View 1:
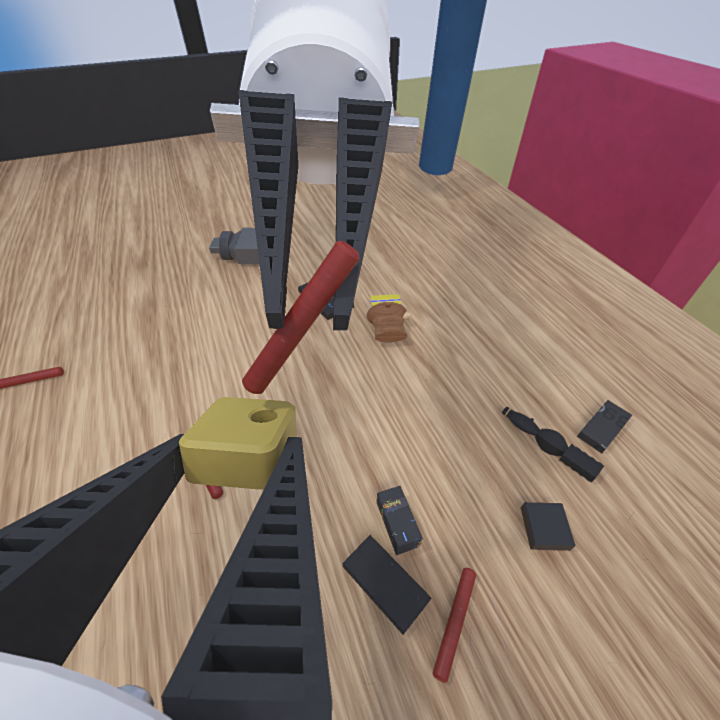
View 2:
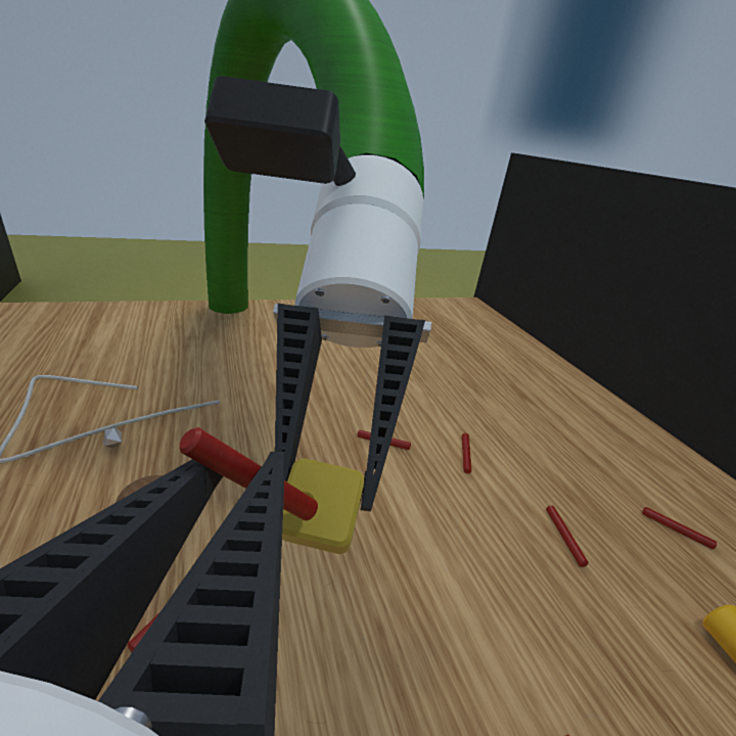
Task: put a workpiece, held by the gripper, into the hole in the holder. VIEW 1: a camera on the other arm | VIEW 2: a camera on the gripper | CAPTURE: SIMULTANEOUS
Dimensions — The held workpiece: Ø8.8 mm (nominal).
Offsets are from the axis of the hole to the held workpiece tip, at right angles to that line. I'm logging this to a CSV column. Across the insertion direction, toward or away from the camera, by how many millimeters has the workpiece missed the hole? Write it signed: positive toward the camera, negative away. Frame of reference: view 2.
6.0
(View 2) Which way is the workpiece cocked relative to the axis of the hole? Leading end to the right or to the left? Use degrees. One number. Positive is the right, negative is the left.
30
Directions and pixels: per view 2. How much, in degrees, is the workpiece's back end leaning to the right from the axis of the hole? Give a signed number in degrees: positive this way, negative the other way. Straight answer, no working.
-30
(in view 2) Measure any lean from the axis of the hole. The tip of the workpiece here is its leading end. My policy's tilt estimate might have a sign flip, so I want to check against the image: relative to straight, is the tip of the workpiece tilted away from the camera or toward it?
The tip is tilted toward the camera.
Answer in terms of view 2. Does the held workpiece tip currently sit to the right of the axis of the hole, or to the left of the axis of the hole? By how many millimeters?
right, 2.7 mm
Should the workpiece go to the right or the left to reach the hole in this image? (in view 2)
The left
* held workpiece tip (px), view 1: (251, 387)
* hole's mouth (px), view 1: (264, 414)
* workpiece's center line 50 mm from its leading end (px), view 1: (329, 277)
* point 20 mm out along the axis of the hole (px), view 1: (259, 363)
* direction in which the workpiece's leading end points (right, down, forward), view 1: [-0.59, 0.73, 0.35]
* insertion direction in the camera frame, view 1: [-0.02, 0.92, 0.38]
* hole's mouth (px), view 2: (302, 504)
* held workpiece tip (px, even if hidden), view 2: (310, 510)
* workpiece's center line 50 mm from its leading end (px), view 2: (215, 455)
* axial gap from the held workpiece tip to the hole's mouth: 8.5 mm
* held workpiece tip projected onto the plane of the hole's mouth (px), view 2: (311, 516)
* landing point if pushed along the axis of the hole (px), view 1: (253, 408)
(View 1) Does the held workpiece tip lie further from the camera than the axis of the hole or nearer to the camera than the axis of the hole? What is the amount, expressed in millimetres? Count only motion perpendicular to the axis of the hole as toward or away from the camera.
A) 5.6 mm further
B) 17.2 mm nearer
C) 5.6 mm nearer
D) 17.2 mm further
A
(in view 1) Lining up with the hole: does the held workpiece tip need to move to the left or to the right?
right
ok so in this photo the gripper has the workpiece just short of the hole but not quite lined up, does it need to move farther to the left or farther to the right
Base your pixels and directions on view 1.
farther to the right
